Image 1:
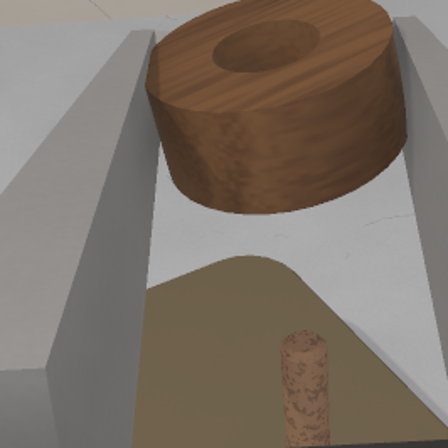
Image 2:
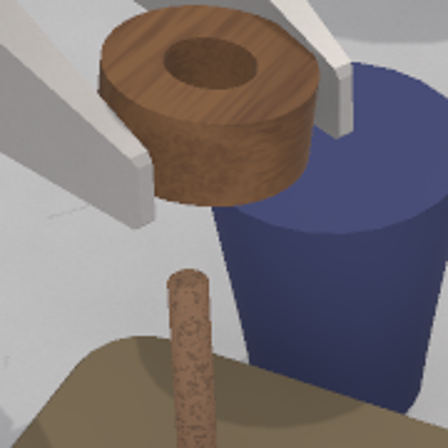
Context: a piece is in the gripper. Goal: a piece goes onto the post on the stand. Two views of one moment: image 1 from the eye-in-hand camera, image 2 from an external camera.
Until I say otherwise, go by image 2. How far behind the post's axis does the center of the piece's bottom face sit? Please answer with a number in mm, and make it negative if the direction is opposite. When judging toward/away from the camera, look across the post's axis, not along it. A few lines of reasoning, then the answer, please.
Image 2: bottom at (201, 145), post at (187, 278)
Image 1: bottom at (288, 142), post at (303, 341)
Let g be the gap along the axis, d the offset away from image 2's camera, and s the offset to the right in image 2
s ≈ 3.0 mm
In image 2 it looks 18.0 mm out along the axis: 0.75 g + 0.66 d = 18.0
In image 1 it looks 23.3 mm out along the axis: 0.75 g - 0.57 d + 0.33 s = 23.3
Solving: g = 27.1 mm, d = -3.5 mm
So: -3.5

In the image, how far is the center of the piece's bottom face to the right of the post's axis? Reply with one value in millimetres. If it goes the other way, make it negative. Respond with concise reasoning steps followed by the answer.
Bottom at (201, 145), post at (187, 278)
Gap along the axis ≈ 27.2 mm
Pushed straight on, it lands at (209, 292)
Its miss has a component of 20.7 px to the right
Scale that way ≈ 7.0 px/mm
Offset = 20.7 / 7.0 = 3.0 mm
So: 3.0

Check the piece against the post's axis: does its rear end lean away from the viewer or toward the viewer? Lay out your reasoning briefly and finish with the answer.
Bottom at (201, 145)
10 mm back along its center line: (208, 84)
If it were straight, that would be at (198, 88)
The difference has a component of 3.6 px away from the viewer
At about 4.55 px/mm, that's 3.6 / 4.55 = 0.8 mm
Its rear end leans asin(0.8 / 10) = 5° that way, so its bottom points toward the viewer
So: Away

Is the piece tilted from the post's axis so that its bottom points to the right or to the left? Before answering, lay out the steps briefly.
Bottom at (201, 145)
10 mm back along its center line: (208, 84)
If it were straight, that would be at (198, 88)
The difference has a component of 9.7 px to the right
At about 7.42 px/mm, that's 9.7 / 7.42 = 1.3 mm
Its rear end leans asin(1.3 / 10) = 7° that way, so its bottom points to the left
So: Left
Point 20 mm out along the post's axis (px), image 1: (298, 212)
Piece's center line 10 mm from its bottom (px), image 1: (271, 70)
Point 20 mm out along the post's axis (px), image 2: (181, 170)
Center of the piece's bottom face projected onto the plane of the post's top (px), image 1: (296, 318)
